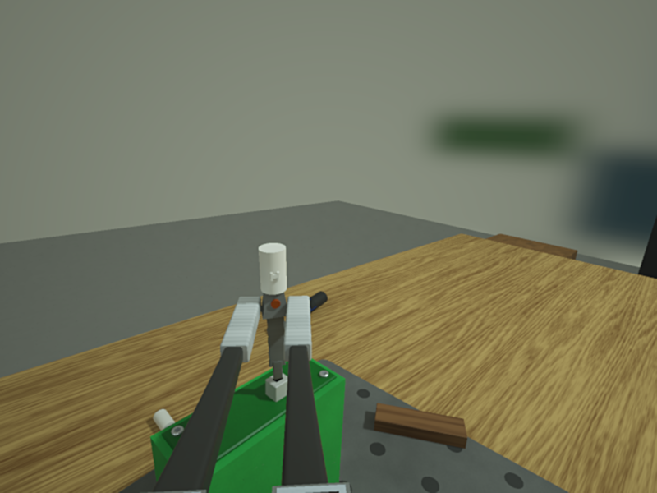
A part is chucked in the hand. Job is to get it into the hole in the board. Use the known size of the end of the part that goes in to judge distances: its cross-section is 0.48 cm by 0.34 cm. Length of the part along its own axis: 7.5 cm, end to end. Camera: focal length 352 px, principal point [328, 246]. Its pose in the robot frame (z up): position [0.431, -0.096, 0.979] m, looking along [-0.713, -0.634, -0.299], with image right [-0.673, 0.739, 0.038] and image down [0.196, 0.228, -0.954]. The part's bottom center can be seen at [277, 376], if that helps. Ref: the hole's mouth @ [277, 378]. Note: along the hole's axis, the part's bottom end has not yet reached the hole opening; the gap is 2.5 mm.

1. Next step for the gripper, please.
Swing the part's top 5 degrees to the far side, pivoting on its bottom. Turn it 31 degrees counterclockwise, as seen from its top. Shift the part 1.5 mm to the far side. Then push it straight in.
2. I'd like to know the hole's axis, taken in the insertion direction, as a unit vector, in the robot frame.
[0.00, 0.00, -1.00]
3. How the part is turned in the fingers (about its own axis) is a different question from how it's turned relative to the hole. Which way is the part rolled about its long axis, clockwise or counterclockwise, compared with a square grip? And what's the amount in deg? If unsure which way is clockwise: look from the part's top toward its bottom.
Can't tell exactly from this view: somewhere between 3 degrees clockwise and 37 degrees counterclockwise. A closer look or another angle would help.
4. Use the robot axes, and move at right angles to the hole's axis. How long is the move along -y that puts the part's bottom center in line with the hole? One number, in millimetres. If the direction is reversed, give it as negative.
1.1
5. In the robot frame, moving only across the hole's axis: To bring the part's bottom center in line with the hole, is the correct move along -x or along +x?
-x
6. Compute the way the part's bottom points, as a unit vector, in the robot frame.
[-0.07, -0.04, -1.00]
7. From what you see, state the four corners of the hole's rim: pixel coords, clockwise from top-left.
[272, 379], [279, 375], [283, 378], [276, 382]
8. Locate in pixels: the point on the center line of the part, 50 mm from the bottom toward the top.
[274, 295]
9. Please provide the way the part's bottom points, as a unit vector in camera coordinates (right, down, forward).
[-0.02, 0.93, 0.38]
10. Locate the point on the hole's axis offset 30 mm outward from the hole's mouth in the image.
[277, 330]
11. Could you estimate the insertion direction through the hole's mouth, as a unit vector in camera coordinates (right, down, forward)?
[-0.04, 0.95, 0.30]
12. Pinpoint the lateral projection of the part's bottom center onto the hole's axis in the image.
[277, 374]
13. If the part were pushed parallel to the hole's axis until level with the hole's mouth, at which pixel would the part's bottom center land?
[277, 380]
